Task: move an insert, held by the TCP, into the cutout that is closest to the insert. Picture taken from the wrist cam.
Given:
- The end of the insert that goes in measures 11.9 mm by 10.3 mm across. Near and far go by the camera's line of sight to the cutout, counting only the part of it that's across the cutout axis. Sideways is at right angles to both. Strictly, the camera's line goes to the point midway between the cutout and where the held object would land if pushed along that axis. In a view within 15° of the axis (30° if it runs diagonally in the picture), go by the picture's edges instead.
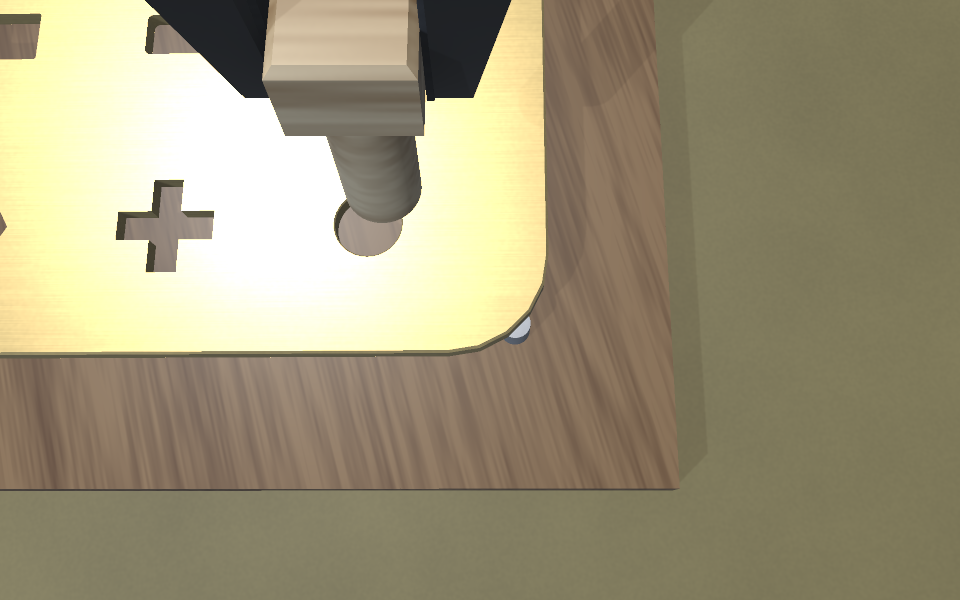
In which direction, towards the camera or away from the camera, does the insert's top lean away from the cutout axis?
away
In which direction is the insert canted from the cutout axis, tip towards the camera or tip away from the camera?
towards
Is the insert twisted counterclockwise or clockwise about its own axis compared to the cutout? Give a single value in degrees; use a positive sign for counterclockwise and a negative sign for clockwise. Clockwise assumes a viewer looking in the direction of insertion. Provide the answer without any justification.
0
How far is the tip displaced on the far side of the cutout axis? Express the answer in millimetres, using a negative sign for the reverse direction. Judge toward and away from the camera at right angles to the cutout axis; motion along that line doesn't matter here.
-6.8
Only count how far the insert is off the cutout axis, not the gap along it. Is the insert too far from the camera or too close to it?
Too close to the camera, by 6.8 mm.
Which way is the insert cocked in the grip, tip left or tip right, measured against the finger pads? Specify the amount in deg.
0°
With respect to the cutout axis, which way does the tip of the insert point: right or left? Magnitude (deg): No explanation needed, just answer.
3° left
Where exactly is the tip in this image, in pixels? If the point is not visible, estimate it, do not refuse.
(383,189)
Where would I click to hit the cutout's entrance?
(368,223)
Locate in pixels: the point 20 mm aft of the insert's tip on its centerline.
(366,111)
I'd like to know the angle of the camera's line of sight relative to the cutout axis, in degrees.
21
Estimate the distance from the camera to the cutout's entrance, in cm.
15.0 cm
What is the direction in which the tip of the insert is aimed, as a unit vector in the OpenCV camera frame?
[0.00, 0.33, 0.95]
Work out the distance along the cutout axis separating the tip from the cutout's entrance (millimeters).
27.0
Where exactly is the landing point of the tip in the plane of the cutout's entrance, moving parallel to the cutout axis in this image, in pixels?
(406,250)
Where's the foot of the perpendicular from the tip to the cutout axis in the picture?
(338,157)
